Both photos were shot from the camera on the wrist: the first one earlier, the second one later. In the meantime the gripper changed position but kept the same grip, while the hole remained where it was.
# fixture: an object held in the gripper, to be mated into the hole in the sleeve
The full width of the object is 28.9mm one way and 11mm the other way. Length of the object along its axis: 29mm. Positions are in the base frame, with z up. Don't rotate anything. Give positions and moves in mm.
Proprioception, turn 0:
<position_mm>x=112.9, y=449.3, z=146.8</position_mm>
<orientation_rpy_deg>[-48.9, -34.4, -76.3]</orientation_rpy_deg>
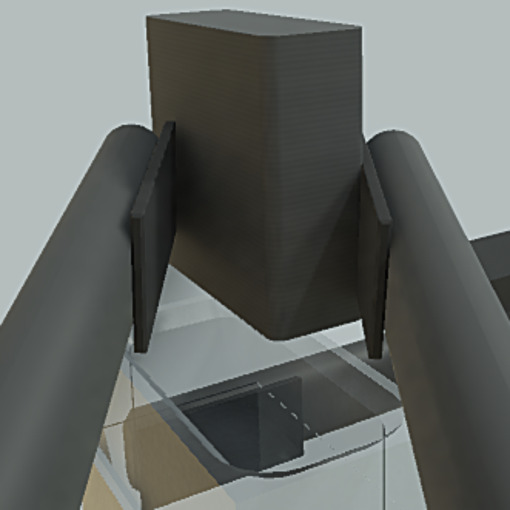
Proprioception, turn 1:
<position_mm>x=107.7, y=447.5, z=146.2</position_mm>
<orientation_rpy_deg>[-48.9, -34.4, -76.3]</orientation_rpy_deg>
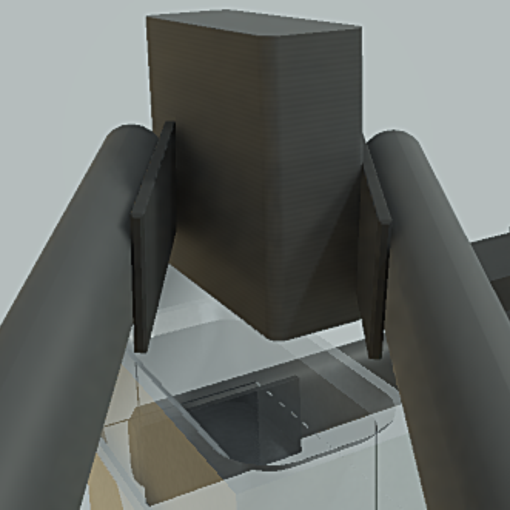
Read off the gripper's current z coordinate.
146.2
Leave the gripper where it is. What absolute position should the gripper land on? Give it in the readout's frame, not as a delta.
x=107.7, y=447.5, z=146.2
